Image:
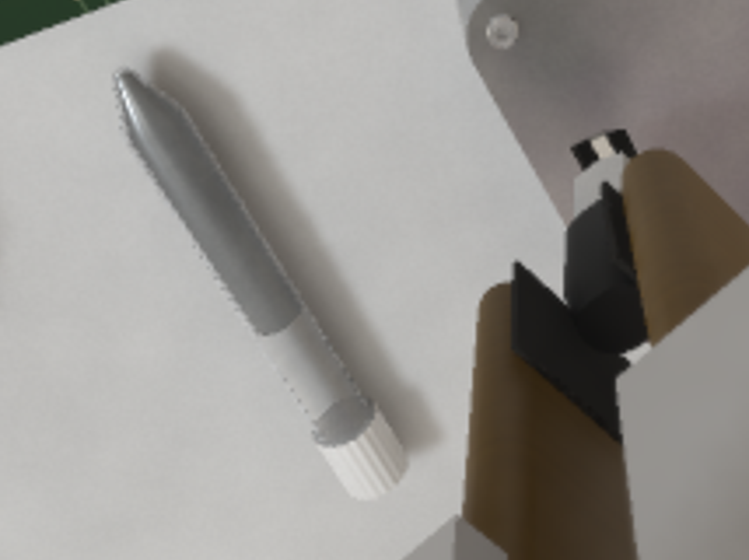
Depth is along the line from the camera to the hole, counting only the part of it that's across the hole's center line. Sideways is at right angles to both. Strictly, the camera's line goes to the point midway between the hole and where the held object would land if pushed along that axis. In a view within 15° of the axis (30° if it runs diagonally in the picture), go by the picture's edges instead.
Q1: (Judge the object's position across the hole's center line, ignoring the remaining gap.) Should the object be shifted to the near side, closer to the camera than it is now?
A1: No

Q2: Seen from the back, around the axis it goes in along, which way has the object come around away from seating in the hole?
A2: Counterclockwise

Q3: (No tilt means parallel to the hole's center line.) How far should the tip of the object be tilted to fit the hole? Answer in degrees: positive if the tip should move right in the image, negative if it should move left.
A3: -10.2°

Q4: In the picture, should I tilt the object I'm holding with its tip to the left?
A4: Yes
